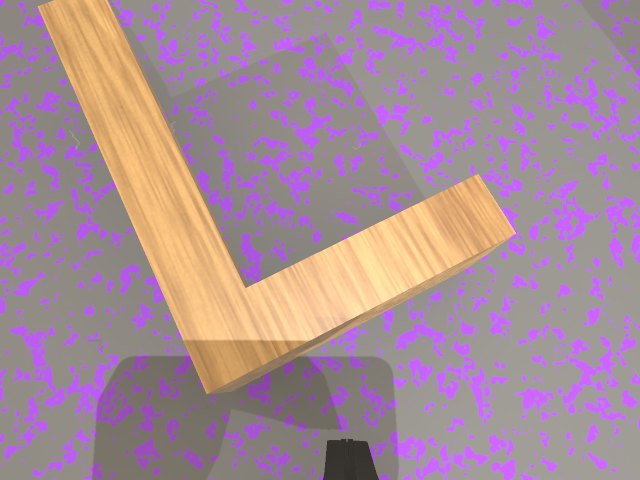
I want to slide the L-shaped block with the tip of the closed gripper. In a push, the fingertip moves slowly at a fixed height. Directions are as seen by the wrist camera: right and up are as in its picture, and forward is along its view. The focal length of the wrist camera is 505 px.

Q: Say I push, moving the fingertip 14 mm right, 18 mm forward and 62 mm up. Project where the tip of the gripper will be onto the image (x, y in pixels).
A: (394, 200)

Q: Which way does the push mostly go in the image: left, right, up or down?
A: up

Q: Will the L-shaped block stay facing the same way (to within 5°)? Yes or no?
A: No
